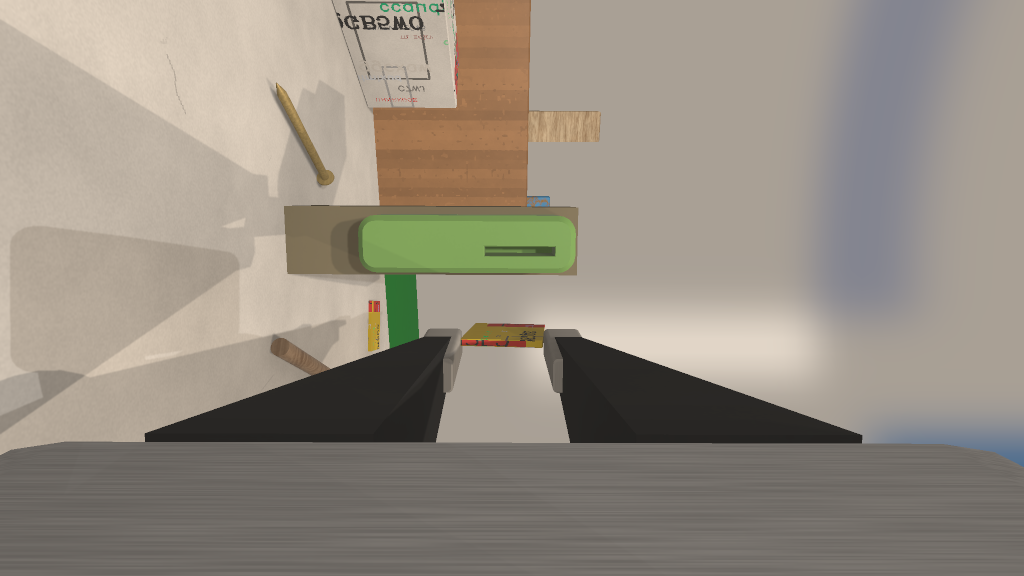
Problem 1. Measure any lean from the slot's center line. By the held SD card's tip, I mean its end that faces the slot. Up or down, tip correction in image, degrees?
Up 4°

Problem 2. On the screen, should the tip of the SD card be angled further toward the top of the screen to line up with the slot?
Yes

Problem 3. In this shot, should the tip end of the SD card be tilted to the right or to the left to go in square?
It should be tilted to the left.

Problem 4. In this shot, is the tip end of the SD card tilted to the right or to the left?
It's tilted to the right.

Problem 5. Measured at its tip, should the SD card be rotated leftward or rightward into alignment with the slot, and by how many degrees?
Leftward, 5°

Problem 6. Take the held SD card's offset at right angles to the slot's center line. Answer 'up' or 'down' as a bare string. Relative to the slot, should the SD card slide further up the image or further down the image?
up

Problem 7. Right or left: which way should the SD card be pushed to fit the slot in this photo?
It should be pushed to the right.

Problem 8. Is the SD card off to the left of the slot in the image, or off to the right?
It's off to the left.
